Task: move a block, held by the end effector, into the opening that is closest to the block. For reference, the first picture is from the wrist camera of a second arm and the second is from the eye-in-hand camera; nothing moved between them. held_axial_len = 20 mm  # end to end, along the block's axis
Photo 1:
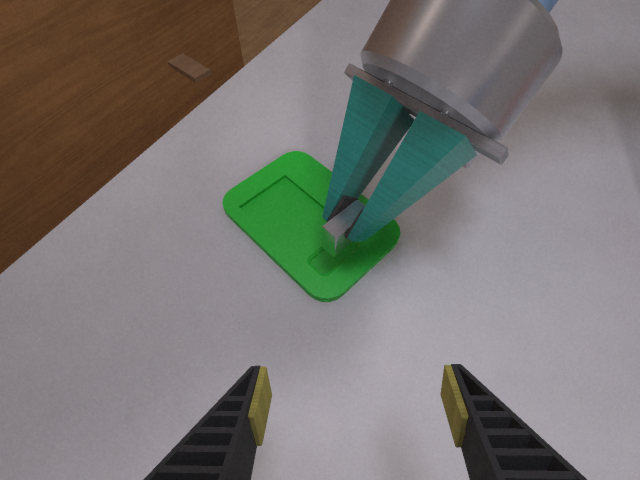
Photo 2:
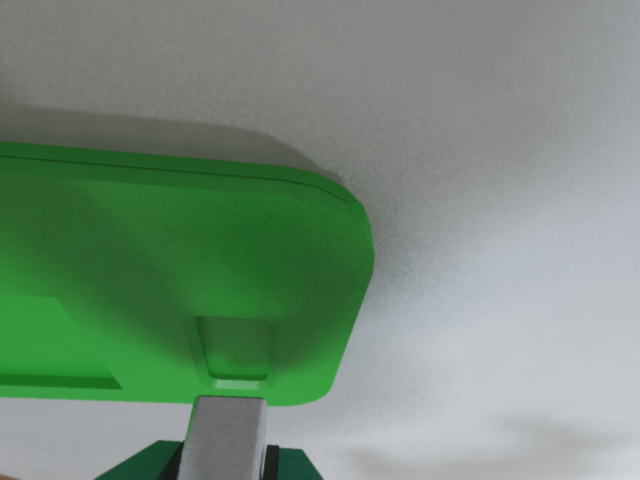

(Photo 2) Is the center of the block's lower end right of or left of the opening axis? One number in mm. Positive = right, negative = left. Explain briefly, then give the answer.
Leading end at (235, 426), opening at (234, 358)
Gap along the axis ≈ 15.1 mm
Pushed straight in, it lands at (245, 349)
Its miss has a component of 9.2 px right
Scale that way ≈ 4.71 px/mm
Offset = 9.2 / 4.71 = 2.0 mm
Answer: +2.0

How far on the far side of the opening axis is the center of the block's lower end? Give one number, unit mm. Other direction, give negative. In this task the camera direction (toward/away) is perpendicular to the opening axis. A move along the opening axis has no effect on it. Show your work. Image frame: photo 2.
Photo 2: leading end at (235, 426), opening at (234, 358)
Photo 1: leading end at (343, 237), opening at (334, 252)
Let g be the gap along the axis, d the offset away from photo 2's camera, and s the offset to the right in photo 2
s ≈ 1.9 mm
In photo 2 it looks 11.8 mm out along the axis: 0.92 g + 0.4 d = 11.8
In photo 1 it looks 9.5 mm out along the axis: 0.5 g - 0.61 d - 0.61 s = 9.5
Solving: g = 15.1 mm, d = -5.1 mm
Answer: -5.1

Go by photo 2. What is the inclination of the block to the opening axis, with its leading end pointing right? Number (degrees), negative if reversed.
0

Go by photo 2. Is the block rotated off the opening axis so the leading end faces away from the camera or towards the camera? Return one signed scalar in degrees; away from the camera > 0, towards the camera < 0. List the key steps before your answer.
If it were straight, the block would be seen about 75° from end-on
It's seen about 73° from end-on
Its back end leans 75 - 73 = 2° towards the camera, so its leading end points away from the camera
Answer: +2
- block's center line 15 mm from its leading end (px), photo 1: (346, 223)
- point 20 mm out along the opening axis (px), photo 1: (335, 235)
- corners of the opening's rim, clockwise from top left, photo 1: (308, 260), (343, 231), (358, 244), (324, 275)
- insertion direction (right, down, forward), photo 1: [-0.02, 0.53, 0.85]
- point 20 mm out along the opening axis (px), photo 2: (219, 461)
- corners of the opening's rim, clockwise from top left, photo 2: (191, 320), (268, 324), (266, 387), (209, 385)
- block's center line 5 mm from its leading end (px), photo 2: (230, 456)
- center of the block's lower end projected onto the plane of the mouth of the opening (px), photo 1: (341, 250)

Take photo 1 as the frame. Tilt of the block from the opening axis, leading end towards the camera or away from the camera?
towards

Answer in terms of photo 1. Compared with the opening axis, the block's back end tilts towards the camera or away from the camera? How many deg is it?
2° away
